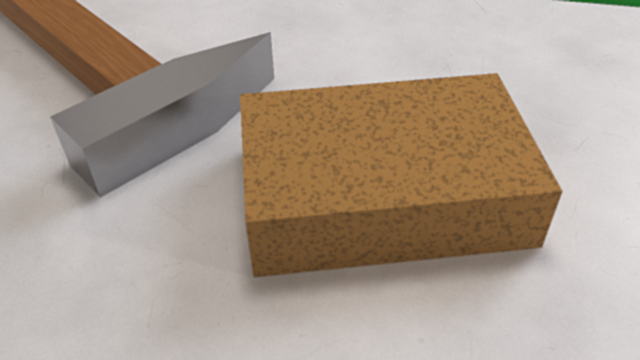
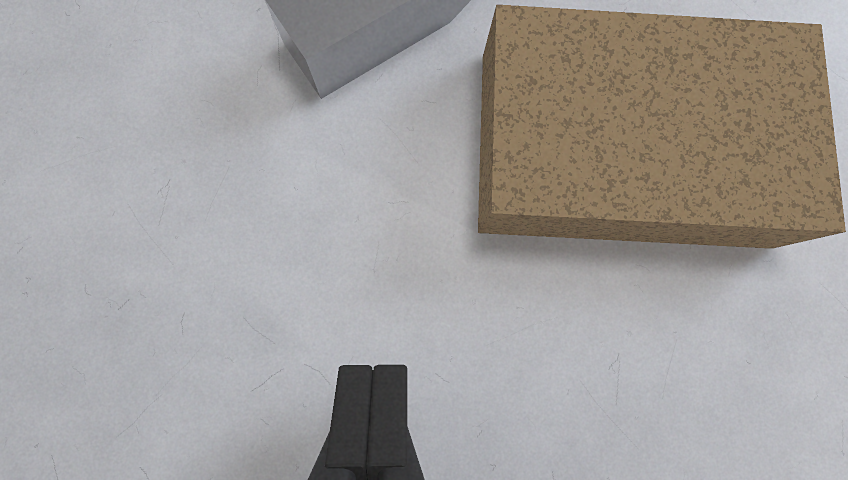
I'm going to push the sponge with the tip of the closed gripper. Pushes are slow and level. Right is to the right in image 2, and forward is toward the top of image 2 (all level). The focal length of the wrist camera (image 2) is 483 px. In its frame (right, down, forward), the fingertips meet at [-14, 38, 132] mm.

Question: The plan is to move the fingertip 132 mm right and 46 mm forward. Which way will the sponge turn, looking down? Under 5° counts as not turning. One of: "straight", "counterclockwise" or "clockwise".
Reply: counterclockwise

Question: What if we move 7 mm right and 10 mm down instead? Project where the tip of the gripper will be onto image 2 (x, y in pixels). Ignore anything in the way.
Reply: [399, 376]

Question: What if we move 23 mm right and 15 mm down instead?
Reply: [453, 374]
